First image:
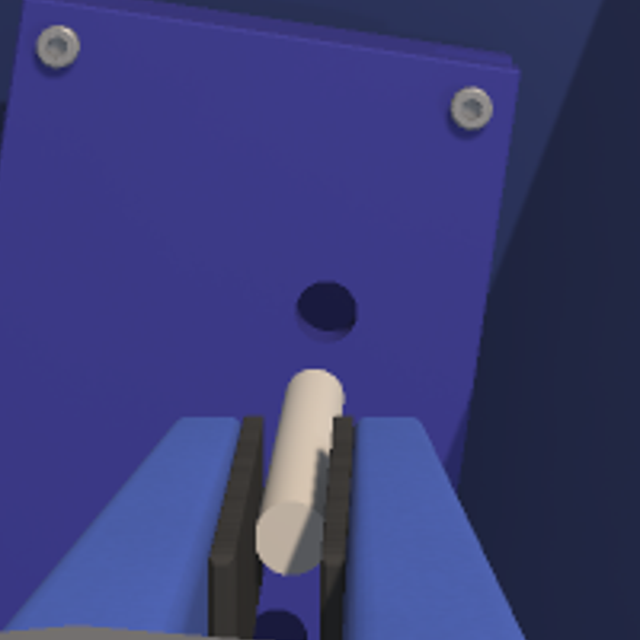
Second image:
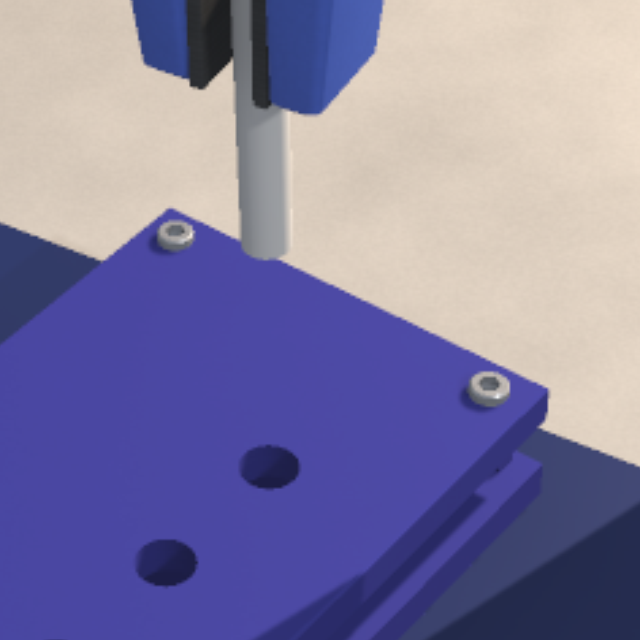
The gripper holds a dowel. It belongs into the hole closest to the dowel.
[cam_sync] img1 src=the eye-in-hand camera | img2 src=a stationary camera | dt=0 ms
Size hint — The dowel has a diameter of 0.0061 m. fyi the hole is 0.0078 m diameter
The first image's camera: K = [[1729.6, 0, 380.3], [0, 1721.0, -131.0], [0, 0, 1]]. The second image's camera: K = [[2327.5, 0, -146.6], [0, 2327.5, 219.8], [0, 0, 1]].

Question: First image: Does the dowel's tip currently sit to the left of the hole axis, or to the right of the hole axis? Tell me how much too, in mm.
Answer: left, 0.1 mm
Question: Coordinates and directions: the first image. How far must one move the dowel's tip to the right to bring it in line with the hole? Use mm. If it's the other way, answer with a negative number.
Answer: 0.1
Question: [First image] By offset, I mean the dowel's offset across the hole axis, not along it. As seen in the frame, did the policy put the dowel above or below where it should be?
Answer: Above
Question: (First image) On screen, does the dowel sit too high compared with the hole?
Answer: Yes
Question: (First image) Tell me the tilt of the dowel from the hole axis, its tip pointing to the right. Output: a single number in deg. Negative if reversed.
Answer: 1
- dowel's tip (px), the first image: (314,398)
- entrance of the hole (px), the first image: (326,312)
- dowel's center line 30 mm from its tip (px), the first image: (296,504)
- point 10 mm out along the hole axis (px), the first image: (323,333)
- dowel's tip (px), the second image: (266,243)
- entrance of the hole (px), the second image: (269,467)
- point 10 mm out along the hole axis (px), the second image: (268,411)
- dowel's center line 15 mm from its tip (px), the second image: (263,142)
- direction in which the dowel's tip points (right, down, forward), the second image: [0.14, 0.77, 0.62]
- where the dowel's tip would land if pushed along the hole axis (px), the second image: (270,463)
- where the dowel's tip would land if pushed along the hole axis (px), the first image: (325,307)
